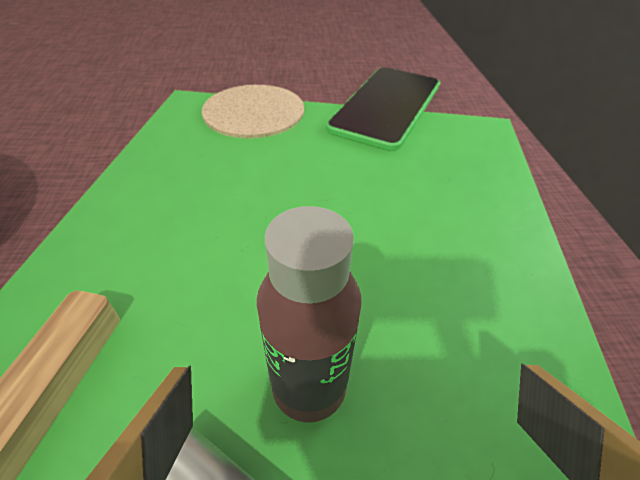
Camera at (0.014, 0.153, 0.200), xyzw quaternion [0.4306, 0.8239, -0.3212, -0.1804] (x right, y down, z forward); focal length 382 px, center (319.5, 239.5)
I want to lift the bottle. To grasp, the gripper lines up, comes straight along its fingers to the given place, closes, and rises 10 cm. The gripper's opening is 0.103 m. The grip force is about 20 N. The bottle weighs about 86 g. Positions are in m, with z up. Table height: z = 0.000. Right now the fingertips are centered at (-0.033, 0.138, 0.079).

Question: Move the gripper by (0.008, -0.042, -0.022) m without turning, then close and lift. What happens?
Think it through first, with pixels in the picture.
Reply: Open fingertips: (111, 373) and (380, 371)
Their height above the table: 0.057 m
Way in: clear.
The fingers overlap it by 0.009 m from their tips.
They only catch its edge, so the first finger pushes it aside.
Answer: A finger catches its edge, and pushes it aside.

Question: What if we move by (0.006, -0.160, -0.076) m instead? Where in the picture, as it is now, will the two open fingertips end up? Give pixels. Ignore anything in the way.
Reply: (27, 301) and (199, 300)

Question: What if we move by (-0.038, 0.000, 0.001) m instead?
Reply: (269, 309) and (546, 309)
